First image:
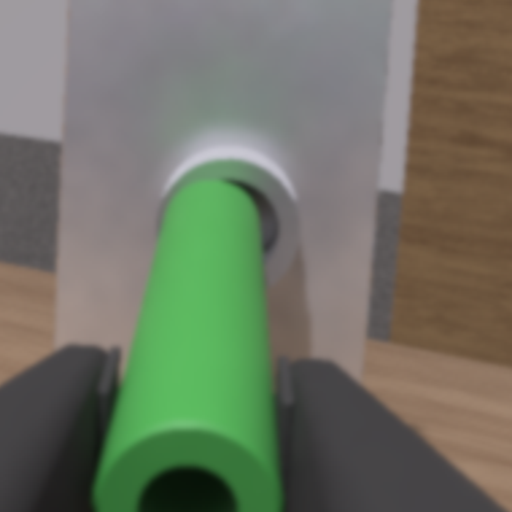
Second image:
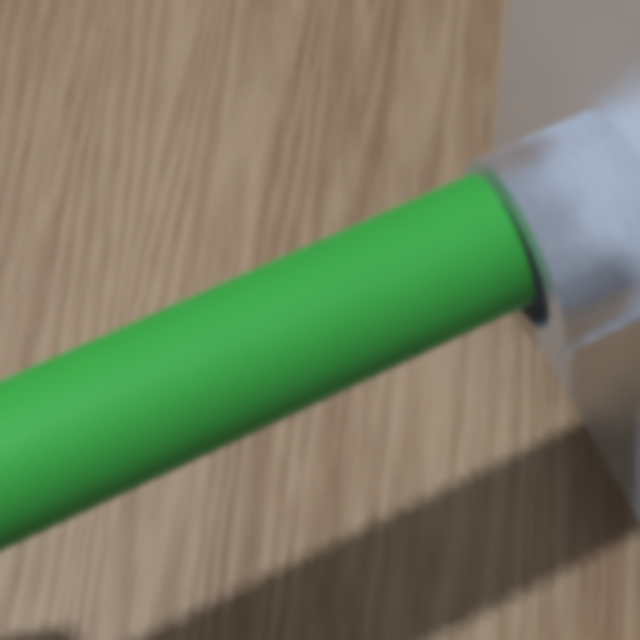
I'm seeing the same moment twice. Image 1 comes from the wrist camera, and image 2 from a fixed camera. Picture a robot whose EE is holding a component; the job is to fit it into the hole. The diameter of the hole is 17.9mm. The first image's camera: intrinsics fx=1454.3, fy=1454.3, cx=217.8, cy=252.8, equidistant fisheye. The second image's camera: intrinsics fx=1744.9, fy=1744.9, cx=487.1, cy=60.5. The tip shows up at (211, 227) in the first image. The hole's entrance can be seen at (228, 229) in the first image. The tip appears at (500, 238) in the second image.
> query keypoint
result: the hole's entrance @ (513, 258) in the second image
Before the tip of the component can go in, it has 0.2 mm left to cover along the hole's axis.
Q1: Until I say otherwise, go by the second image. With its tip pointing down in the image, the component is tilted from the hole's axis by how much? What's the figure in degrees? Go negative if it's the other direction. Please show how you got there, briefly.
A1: Tip at (500, 238)
50 mm back along its center line: (100, 419)
If it were straight, that would be at (99, 415)
The difference has a component of 4.2 px down in the image
At about 9.09 px/mm, that's 4.2 / 9.09 = 0.5 mm
Its tail end leans asin(0.5 / 50) = 1° that way, so its tip points up in the image
=> -1
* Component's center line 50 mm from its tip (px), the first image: (205, 297)
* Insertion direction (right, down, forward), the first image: [0.02, -0.20, 0.98]
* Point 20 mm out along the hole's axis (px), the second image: (359, 327)
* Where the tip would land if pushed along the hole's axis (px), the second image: (501, 238)
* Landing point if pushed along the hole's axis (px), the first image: (211, 227)
